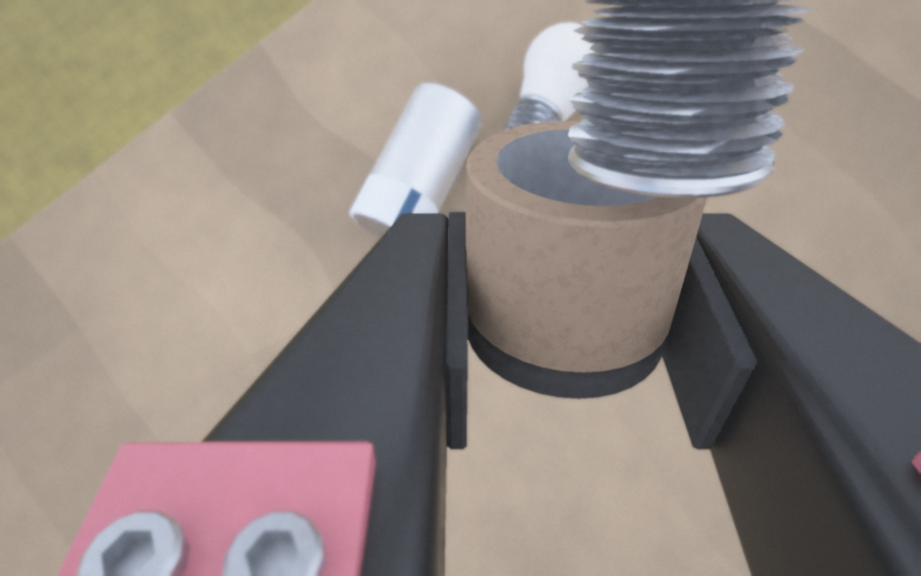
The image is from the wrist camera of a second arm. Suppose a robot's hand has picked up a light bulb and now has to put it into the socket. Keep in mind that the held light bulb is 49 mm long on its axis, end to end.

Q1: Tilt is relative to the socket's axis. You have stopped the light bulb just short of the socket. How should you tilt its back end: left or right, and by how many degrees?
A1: Right, 4°
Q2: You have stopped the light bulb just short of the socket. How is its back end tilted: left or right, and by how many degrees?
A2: Left, 4°
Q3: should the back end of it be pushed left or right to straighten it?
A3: right
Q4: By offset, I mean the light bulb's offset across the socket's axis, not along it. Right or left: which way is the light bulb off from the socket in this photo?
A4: It's off to the right.
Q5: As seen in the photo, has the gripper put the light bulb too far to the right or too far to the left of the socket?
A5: It has put it too far to the right.
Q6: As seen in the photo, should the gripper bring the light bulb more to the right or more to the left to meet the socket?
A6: It should bring it more to the left.
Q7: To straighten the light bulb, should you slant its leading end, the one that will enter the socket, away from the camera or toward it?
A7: away
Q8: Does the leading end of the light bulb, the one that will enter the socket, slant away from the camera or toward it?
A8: toward
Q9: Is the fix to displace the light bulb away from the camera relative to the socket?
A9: Yes
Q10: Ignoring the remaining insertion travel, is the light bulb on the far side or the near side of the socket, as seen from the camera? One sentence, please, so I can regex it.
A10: It is on the near side.
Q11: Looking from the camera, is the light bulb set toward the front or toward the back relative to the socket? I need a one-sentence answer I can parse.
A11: It is set toward the front.
